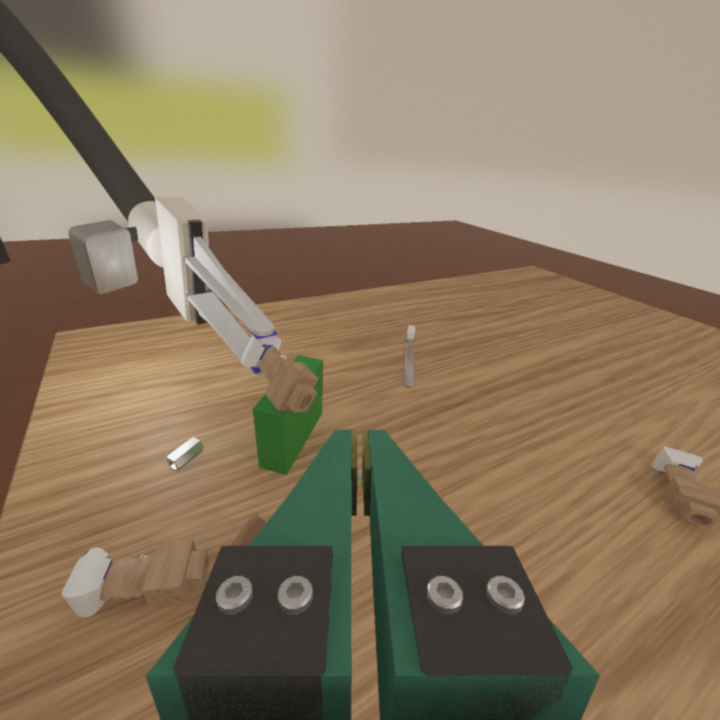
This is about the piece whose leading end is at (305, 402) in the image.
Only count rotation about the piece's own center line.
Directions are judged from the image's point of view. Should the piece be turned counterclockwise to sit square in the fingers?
Yes

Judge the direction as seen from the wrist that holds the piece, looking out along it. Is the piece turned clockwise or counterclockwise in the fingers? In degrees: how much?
Counterclockwise, 24°

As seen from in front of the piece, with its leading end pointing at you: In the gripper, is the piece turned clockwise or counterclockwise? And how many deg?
Clockwise, 24°

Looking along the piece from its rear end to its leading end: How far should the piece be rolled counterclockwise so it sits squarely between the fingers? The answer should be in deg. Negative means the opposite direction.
-24
